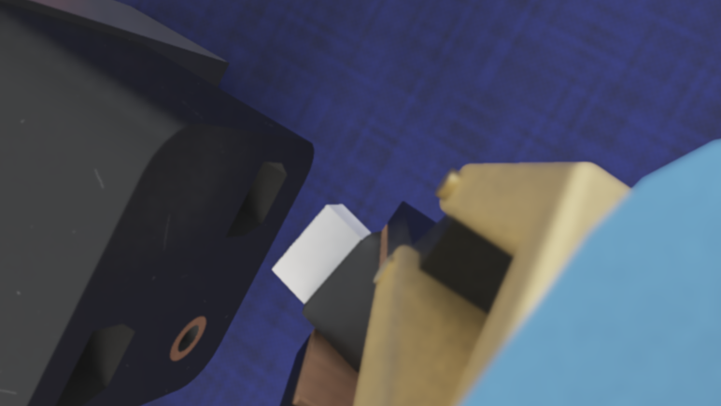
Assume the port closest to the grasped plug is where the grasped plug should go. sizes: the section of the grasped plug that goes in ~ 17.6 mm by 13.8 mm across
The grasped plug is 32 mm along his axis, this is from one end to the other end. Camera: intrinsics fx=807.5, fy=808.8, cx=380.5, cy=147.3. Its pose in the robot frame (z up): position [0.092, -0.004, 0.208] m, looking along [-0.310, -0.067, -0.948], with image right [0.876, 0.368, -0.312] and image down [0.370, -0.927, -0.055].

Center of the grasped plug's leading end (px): x=312, y=235
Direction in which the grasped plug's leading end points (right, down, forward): [-0.70, -0.66, 0.27]
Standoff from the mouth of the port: 15 mm
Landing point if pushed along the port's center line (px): x=254, y=198
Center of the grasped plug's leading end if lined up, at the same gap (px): x=316, y=235
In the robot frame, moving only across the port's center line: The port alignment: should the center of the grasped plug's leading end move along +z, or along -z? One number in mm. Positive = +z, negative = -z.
-3
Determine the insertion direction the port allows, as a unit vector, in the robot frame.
[-0.99, 0.11, 0.00]
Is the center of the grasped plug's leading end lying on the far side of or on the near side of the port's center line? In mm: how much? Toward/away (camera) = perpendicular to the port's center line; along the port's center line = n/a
Near side, 3 mm
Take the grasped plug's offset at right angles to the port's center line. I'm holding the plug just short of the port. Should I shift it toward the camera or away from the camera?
I should shift it away from the camera.
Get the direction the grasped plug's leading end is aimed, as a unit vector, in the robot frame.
[-0.94, 0.34, 0.00]
